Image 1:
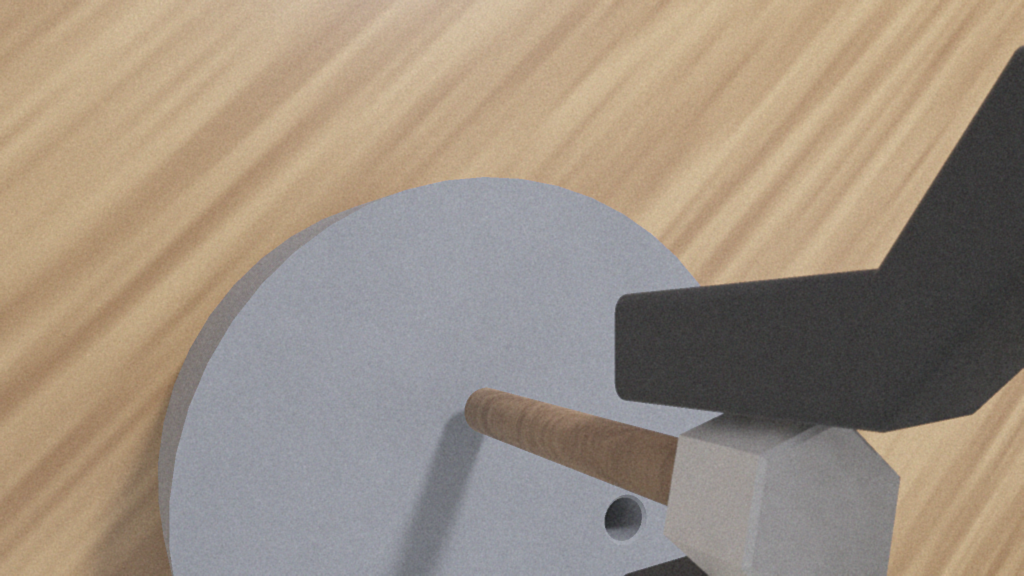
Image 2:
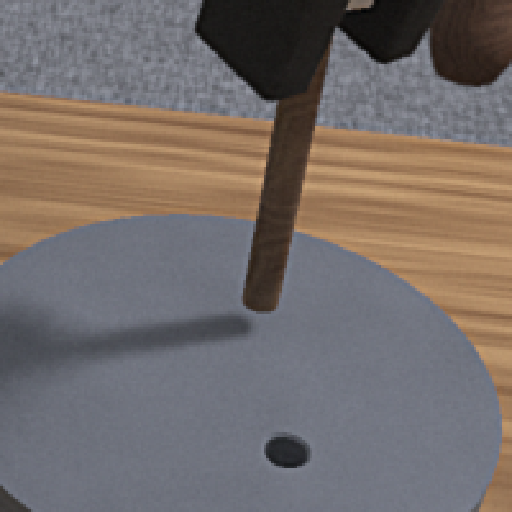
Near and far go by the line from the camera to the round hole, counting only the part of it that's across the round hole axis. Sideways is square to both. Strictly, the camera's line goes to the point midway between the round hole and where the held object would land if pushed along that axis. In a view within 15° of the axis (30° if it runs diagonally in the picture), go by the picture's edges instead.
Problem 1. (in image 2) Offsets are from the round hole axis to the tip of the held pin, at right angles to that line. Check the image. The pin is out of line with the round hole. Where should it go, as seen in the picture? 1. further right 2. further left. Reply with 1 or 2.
1
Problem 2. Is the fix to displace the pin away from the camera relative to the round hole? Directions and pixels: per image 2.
No
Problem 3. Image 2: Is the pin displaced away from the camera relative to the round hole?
Yes
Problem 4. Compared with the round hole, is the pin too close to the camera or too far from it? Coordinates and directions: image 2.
Too far
